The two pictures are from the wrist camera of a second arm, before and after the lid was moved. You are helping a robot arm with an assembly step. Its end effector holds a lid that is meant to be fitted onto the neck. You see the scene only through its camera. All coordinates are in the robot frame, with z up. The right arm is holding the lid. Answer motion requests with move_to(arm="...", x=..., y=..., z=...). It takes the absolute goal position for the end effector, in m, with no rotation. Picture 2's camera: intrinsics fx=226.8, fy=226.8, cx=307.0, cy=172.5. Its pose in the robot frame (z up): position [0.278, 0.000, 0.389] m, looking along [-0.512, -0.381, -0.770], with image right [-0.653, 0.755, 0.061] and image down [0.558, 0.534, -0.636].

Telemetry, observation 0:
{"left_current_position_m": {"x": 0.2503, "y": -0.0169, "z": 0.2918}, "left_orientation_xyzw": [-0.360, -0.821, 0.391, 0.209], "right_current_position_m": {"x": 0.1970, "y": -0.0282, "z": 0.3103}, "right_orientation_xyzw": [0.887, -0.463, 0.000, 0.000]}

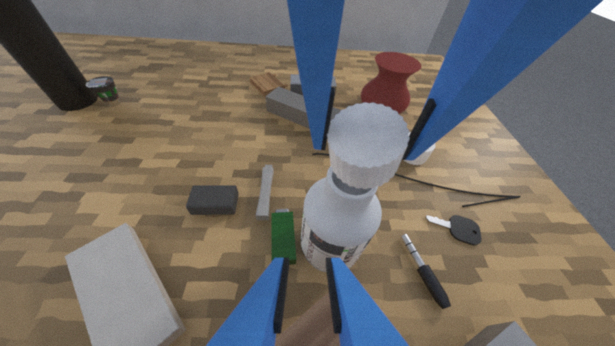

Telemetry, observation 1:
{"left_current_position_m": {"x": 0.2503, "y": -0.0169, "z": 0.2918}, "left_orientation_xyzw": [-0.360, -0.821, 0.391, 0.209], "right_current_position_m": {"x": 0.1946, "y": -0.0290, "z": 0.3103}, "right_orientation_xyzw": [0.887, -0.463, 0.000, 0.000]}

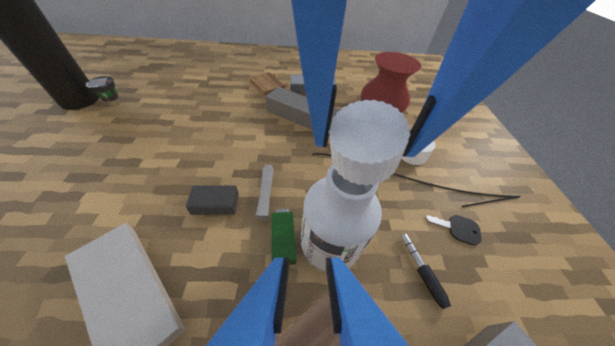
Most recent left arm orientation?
[-0.360, -0.821, 0.391, 0.209]
